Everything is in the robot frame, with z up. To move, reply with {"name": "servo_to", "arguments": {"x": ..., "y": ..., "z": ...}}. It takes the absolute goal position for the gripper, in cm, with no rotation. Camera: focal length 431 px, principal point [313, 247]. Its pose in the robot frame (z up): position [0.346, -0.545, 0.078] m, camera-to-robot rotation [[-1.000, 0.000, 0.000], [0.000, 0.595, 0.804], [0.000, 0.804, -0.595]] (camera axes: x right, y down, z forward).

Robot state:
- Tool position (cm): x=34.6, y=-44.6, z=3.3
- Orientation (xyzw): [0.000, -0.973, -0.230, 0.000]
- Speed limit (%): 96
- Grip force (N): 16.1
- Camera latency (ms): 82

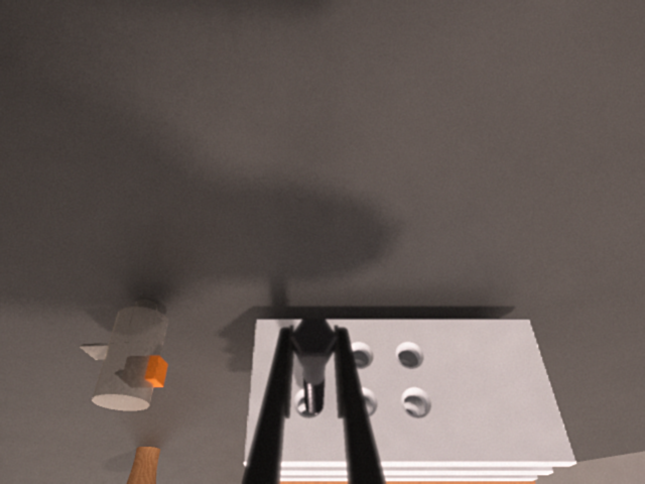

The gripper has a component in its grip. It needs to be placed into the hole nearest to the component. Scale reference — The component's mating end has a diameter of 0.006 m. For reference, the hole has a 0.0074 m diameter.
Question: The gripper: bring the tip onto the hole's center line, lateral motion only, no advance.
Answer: {"name": "servo_to", "arguments": {"x": 34.8, "y": -44.6, "z": 3.1}}

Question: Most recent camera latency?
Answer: 82 ms

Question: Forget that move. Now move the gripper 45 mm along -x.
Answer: {"name": "servo_to", "arguments": {"x": 30.1, "y": -44.6, "z": 3.3}}
